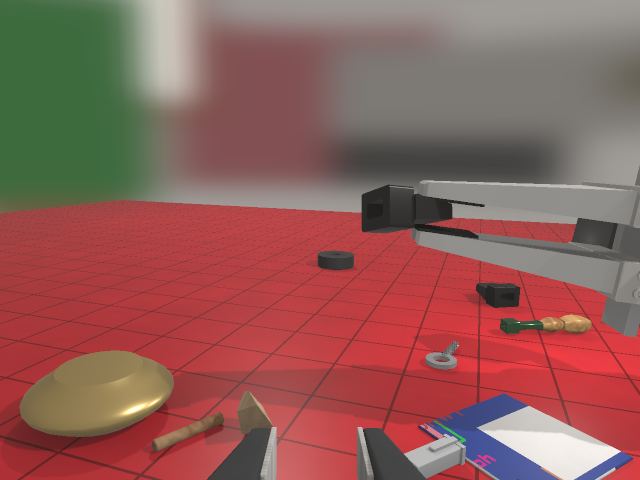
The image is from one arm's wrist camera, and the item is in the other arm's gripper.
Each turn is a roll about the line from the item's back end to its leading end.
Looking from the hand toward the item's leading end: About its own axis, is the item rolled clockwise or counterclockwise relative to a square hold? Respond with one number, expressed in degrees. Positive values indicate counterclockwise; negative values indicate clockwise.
-17
